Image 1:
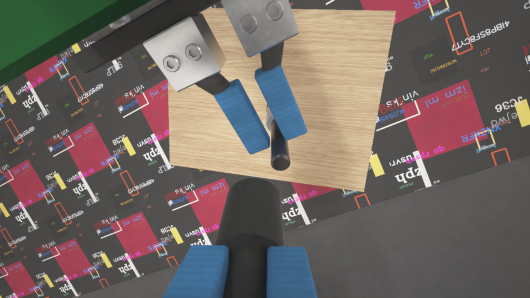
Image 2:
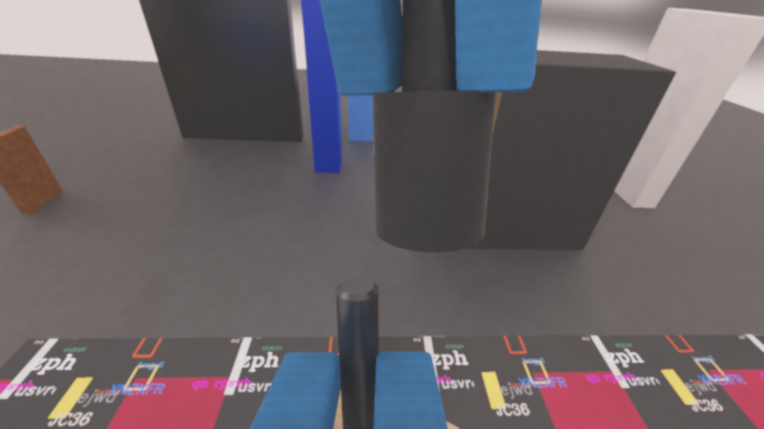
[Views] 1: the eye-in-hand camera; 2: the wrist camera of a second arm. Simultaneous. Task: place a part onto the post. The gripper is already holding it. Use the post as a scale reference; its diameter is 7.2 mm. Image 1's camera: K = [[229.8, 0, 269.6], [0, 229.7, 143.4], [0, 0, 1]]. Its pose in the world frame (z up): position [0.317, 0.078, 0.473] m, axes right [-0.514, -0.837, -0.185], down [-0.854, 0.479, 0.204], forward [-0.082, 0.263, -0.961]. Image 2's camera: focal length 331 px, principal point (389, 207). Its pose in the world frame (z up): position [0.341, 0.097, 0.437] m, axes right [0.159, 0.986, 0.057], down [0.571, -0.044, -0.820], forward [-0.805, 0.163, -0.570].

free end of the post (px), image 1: (280, 163)
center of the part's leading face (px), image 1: (254, 199)
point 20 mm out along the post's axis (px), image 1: (283, 202)
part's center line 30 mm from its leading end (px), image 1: (245, 286)
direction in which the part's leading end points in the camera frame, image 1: [0.00, -0.46, 0.89]
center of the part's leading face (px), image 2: (428, 230)
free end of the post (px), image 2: (357, 285)
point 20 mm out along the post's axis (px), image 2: (354, 168)
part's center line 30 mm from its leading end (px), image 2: (434, 46)
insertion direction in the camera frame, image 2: [0.00, 0.96, 0.27]
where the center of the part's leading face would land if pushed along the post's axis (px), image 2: (427, 271)
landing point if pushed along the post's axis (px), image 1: (255, 185)
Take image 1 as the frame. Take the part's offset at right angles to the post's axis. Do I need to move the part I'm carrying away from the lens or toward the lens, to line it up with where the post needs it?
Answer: I need to move it toward the lens.
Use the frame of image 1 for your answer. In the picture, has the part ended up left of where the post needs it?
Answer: Yes
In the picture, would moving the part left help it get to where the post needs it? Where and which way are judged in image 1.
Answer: No
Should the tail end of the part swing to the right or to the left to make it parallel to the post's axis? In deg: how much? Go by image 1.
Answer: 0°
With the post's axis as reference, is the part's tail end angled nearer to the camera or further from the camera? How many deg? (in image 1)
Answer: nearer, 1°
